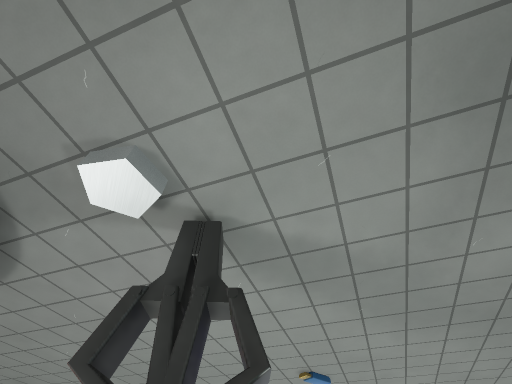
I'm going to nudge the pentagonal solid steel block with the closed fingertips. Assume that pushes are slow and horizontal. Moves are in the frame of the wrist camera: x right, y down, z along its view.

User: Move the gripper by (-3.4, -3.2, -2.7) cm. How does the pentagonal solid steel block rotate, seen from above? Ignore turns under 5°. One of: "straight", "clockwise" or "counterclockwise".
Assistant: counterclockwise
